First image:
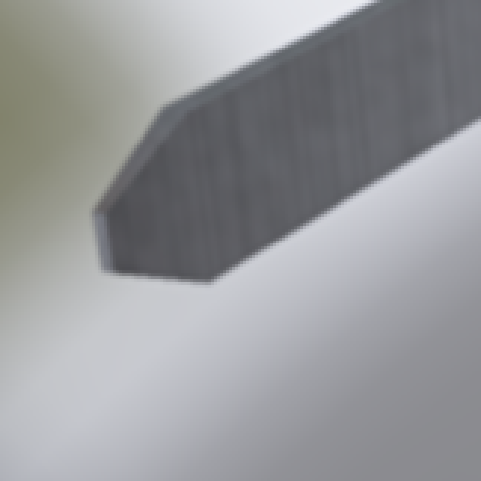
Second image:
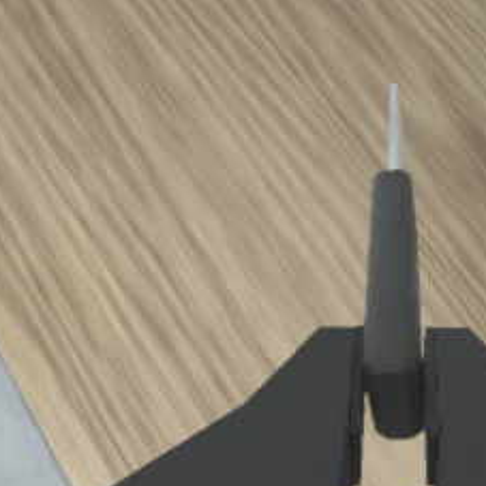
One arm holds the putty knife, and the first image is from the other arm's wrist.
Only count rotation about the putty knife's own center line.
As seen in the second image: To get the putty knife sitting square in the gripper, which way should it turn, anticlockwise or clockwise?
Clockwise
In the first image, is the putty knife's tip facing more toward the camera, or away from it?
Toward
